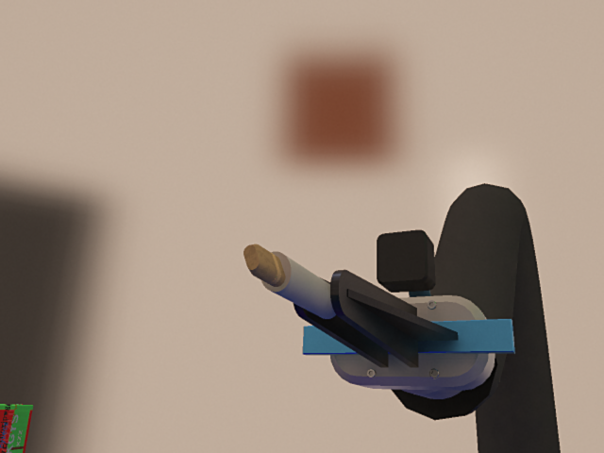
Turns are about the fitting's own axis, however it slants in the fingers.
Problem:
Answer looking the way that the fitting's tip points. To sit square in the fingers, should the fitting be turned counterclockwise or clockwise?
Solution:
counterclockwise

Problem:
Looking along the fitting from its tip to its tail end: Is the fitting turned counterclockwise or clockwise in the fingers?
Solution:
counterclockwise
